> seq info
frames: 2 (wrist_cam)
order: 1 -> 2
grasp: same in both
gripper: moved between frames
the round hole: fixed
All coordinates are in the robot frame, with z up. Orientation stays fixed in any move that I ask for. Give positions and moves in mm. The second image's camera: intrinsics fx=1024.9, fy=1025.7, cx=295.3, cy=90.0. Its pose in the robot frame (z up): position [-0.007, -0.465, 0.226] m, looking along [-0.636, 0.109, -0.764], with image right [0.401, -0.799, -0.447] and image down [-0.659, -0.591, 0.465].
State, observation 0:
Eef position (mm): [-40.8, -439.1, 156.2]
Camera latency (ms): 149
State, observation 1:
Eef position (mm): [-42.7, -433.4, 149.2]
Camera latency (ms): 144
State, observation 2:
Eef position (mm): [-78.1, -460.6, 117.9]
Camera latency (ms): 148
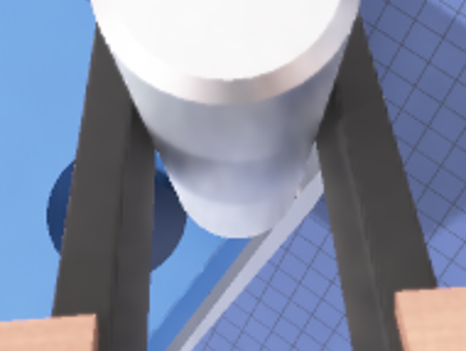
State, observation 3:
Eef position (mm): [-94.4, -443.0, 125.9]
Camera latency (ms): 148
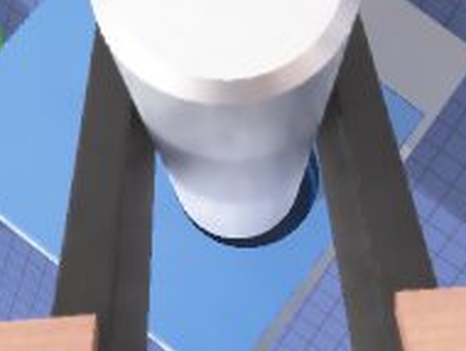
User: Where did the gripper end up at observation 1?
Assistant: [-42.7, -433.4, 149.2]
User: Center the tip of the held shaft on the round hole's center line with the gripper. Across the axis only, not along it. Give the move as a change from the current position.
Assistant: [0.9, -1.0, -1.2]
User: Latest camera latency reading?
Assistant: 148 ms
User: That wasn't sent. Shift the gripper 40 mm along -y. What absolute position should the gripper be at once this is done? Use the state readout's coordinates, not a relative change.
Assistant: [-94.4, -483.0, 125.9]
